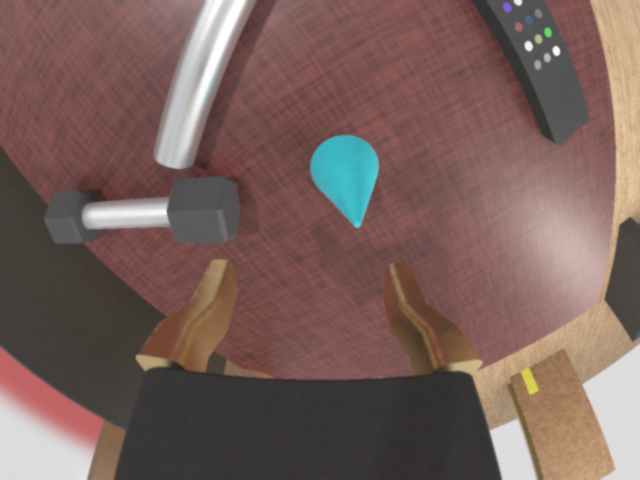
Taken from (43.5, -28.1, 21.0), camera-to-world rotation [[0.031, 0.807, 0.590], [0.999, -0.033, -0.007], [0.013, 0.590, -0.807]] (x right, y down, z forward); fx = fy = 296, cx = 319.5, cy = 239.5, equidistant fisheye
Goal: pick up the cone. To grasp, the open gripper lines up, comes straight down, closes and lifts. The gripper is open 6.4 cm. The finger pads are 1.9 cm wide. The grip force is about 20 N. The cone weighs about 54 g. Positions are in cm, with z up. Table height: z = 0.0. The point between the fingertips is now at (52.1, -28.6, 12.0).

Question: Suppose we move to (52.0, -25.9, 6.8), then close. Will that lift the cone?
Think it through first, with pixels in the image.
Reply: Open fingertips: (303, 210) and (414, 213)
Their height above the table: 6.8 cm
Way in: clear.
The fingers overlap it by 1.1 cm from their tips.
Width at the pads: 1.0 cm
Once gripped, the pads press on it about 15° from head-on.
Weight: about 54 g
Center of mass: (347, 179), 0.0 cm horizontally from the middle of where it's gripped
The pads can hold that.
Answer: Yes.

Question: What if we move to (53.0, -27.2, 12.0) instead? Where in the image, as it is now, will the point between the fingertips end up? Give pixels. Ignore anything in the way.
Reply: (342, 292)

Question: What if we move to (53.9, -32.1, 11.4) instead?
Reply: (242, 298)
